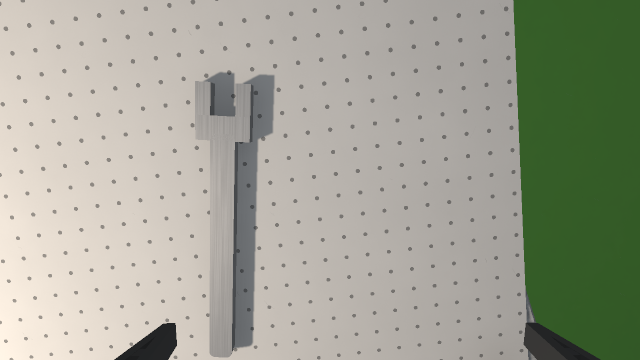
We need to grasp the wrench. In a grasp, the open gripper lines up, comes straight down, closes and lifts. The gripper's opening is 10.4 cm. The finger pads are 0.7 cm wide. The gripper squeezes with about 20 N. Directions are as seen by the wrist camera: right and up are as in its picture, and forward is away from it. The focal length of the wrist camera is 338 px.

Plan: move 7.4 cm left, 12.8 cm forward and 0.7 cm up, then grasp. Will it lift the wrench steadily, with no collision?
Yes
